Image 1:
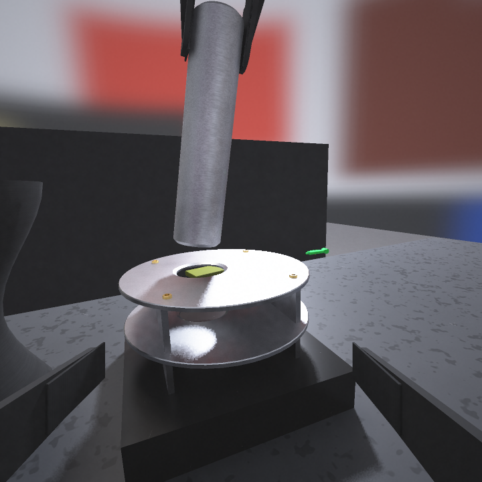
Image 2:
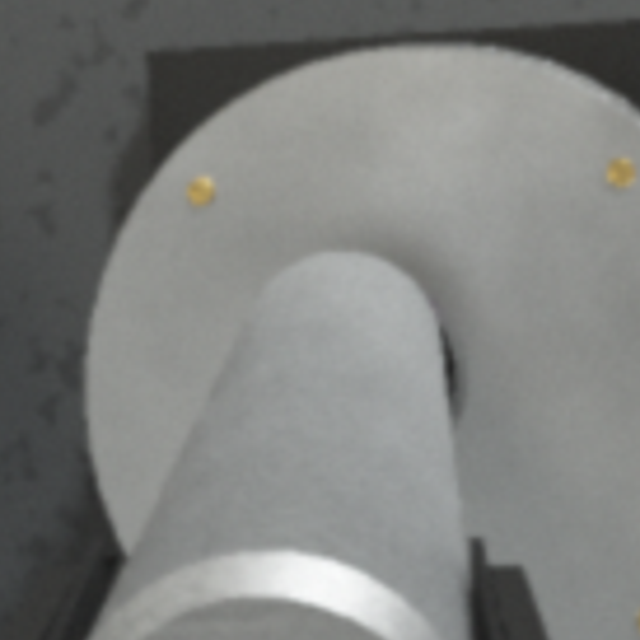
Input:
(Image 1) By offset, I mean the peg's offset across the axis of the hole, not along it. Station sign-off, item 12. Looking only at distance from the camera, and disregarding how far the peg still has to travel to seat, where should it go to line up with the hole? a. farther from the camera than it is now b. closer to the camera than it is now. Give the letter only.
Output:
b
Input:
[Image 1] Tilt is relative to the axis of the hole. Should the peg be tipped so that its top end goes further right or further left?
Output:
left
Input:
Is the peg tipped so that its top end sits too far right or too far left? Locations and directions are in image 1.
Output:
right
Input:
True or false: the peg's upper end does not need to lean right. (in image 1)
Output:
true
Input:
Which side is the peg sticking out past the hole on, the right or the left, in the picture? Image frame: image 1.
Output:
left
